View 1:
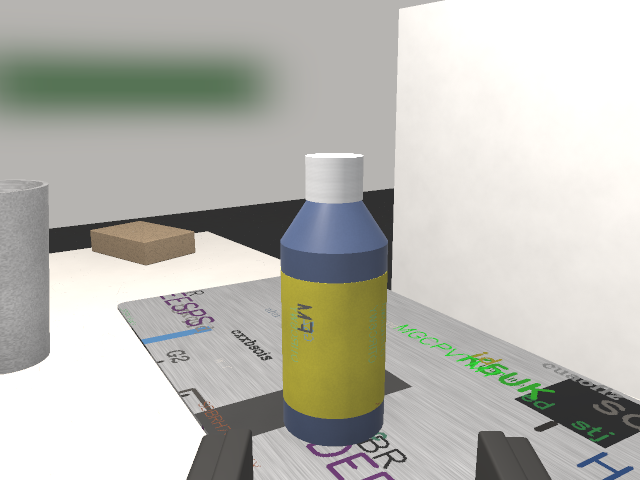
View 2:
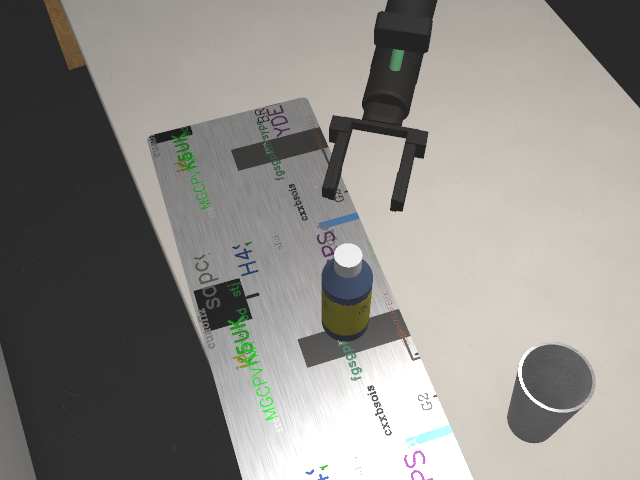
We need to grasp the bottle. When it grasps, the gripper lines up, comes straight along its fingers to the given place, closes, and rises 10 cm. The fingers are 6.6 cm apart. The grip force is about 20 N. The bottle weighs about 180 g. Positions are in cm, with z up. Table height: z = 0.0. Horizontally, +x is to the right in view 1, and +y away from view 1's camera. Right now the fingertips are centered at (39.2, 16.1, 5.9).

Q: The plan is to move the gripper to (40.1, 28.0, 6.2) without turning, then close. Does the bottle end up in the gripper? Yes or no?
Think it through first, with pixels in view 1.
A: Open fingertips: (297, 313) and (429, 313)
Their height above the table: 6.2 cm
Way in: a finger hits the bottle at (294, 300).
Answer: No
